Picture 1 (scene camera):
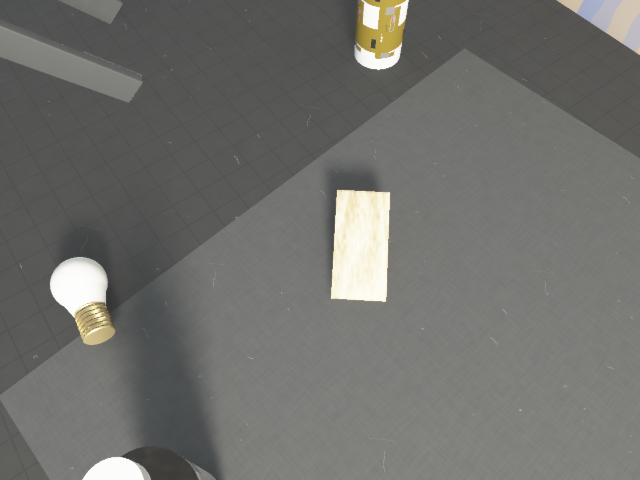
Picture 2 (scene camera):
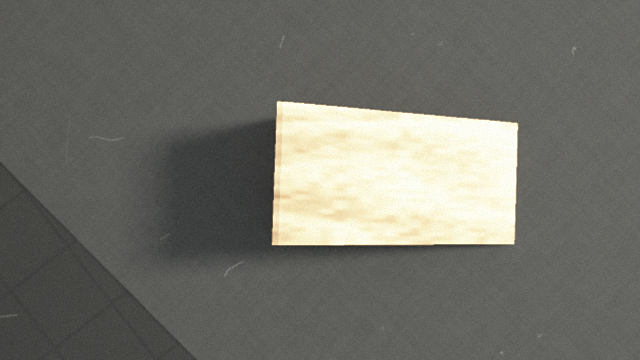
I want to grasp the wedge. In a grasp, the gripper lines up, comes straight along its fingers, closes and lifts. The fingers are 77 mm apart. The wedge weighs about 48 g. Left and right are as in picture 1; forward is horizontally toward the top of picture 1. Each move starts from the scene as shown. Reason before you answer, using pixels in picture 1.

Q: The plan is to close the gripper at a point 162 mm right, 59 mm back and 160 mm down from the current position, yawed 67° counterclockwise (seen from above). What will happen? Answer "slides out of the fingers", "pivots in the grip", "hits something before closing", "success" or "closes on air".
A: Open fingertips: (306, 232) and (391, 236)
Their height above the table: 11 mm
Way in: clear.
The fingers overlap it by 17 mm from their tips.
Width at the pads: 47 mm
Once gripped, the pads press on it head-on.
Weight: about 48 g
Center of mass: (361, 235)
The pads can hold that.
Answer: success

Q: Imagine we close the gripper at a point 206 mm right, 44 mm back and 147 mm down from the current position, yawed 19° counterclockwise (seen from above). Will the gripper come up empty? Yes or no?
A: Open fingertips: (369, 186) and (429, 241)
Their height above the table: 25 mm
Way in: a finger hits the wedge at (352, 192).
Answer: Yes

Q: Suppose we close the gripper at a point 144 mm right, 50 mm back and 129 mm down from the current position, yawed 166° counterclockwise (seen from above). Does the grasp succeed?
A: Open fingertips: (324, 172) and (334, 246)
Their height above the table: 42 mm
Way in: clear.
Between the pads: nothing. They close 3 mm to the side of it.
Answer: No.

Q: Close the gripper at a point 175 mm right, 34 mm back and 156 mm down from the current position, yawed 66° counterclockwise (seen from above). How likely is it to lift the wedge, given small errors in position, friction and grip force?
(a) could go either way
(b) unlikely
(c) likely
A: Open fingertips: (321, 207) and (404, 212)
Their height above the table: 15 mm
Way in: clear.
The fingers overlap it by 22 mm from their tips.
Width at the pads: 47 mm
Once gripped, the pads press on it head-on.
Weight: about 48 g
Center of mass: (361, 235)
The pads can hold that.
Answer: c

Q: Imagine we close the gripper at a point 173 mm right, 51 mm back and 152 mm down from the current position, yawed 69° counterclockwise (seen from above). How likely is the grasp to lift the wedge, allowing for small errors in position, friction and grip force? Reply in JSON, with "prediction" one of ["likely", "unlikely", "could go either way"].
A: Open fingertips: (318, 222) and (403, 223)
Their height above the table: 20 mm
Way in: clear.
The fingers overlap it by 11 mm from their tips.
Width at the pads: 47 mm
Once gripped, the pads press on it head-on.
Weight: about 48 g
Center of mass: (361, 235)
The pads can hold that.
Answer: {"prediction": "likely"}

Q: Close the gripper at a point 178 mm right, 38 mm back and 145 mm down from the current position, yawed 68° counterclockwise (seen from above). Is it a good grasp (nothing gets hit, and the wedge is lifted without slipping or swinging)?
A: Open fingertips: (323, 205) and (409, 207)
Their height above the table: 26 mm
Way in: clear.
The fingers overlap it by 9 mm from their tips.
Width at the pads: 47 mm
Once gripped, the pads press on it about 5° from head-on.
Weight: about 48 g
Center of mass: (361, 235)
The pads can hold that.
Answer: Yes.
